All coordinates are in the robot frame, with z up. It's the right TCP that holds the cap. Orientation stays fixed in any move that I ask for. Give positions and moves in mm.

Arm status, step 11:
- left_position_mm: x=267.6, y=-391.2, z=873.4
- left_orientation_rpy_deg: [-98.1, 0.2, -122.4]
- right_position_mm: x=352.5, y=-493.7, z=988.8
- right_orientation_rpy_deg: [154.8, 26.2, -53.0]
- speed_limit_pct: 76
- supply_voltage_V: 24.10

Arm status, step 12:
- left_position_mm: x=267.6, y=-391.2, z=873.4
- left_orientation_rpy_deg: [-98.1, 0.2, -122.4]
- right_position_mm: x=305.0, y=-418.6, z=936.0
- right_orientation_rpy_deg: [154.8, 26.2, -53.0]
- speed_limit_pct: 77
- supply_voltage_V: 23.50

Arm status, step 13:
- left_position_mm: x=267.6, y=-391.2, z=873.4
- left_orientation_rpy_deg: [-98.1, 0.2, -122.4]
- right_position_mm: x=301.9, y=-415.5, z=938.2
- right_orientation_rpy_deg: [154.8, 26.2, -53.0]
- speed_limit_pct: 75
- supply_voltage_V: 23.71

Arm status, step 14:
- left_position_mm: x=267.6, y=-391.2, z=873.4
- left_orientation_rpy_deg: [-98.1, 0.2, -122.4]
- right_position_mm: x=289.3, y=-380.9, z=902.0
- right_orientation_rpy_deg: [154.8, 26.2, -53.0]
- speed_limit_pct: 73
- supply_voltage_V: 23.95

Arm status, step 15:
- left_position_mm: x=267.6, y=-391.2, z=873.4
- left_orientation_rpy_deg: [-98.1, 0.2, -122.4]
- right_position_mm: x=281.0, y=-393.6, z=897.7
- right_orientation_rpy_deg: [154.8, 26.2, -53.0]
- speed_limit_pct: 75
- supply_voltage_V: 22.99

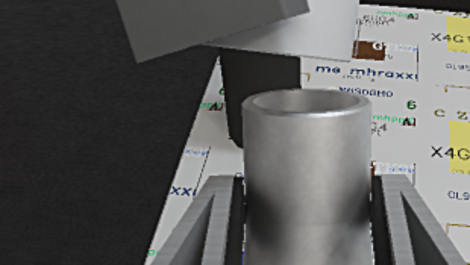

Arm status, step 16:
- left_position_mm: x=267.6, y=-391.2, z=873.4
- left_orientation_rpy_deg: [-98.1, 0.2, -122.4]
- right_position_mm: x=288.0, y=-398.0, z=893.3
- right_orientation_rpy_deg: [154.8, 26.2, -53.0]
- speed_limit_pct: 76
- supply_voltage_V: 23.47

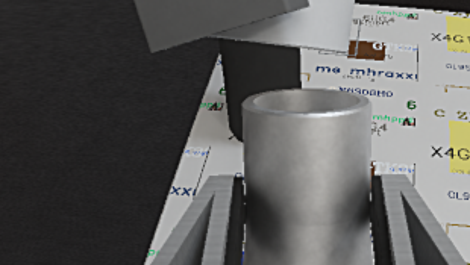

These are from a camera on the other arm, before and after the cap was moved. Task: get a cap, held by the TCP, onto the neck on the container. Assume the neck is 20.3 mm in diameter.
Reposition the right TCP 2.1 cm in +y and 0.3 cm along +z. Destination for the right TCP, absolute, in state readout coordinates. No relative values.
x=288.0, y=-377.0, z=896.3

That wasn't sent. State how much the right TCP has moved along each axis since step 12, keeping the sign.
x=-17.0, y=20.6, z=-42.7

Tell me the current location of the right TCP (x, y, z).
x=288.0, y=-398.0, z=893.3
